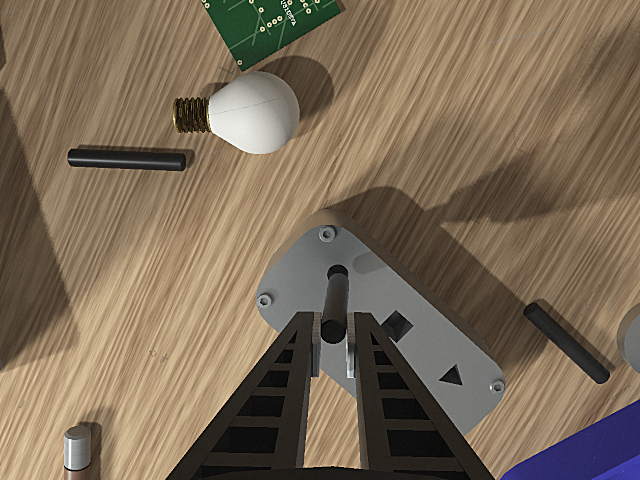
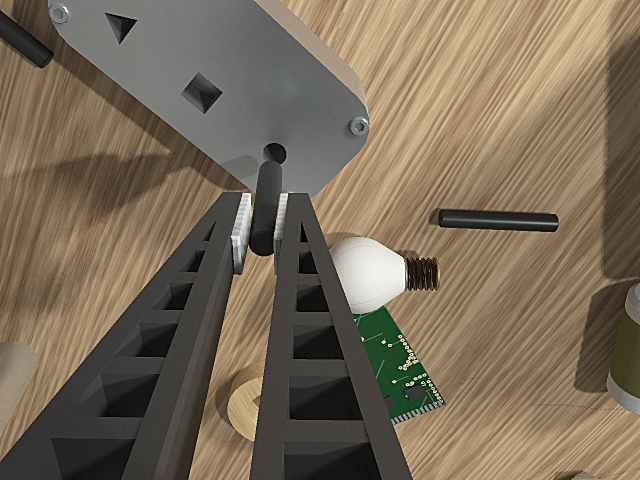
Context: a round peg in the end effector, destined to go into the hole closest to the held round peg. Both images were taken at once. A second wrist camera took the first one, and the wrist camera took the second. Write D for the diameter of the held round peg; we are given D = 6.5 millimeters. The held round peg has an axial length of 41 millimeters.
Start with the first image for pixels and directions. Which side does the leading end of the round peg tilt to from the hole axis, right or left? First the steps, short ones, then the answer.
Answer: Leading end at (338, 282)
30 mm back along its center line: (334, 317)
If it were straight, that would be at (339, 316)
The difference has a component of 4.5 px left
At about 3.84 px/mm, that's 4.5 / 3.84 = 1.2 mm
Its back end leans asin(1.2 / 30) = 2° that way, so its leading end points right
Answer: right
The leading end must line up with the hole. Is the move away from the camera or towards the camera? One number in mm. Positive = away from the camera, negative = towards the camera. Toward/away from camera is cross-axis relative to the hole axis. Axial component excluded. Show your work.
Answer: The first image: leading end at (338, 282), hole at (337, 274)
The second image: leading end at (270, 171), hole at (274, 154)
Let g be the gap along the axis, d the offset away from the first image's camera, and s the offset to the right in the first image
s ≈ 0.2 mm
In the first image it looks 2.4 mm out along the axis: 0.28 g + 0.96 d = 2.4
In the second image it looks 4.6 mm out along the axis: 0.38 g - 0.9 d + 0.21 s = 4.6
Solving: g = 10.6 mm, d = -0.6 mm
Answer: 0.6
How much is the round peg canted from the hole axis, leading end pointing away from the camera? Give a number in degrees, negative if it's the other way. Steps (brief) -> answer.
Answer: If it were straight, the round peg would be seen about 17° from end-on
It's seen about 17° from end-on
Its back end leans 17 - 17 = 0°
Answer: 0
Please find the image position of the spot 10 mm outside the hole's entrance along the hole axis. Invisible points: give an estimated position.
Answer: (337, 283)
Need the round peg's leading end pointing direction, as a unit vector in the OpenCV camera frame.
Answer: [0.07, -0.23, 0.97]
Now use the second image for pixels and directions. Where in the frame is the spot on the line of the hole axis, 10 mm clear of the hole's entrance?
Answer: (271, 168)
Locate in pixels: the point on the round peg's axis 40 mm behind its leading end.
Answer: (263, 242)
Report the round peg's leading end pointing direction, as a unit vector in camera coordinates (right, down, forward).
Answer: [-0.03, -0.49, 0.87]
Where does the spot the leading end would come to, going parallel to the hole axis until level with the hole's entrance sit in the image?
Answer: (273, 156)
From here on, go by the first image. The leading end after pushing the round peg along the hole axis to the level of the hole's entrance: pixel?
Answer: (338, 273)
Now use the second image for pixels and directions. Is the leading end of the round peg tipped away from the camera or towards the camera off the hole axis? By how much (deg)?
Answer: away, 1°
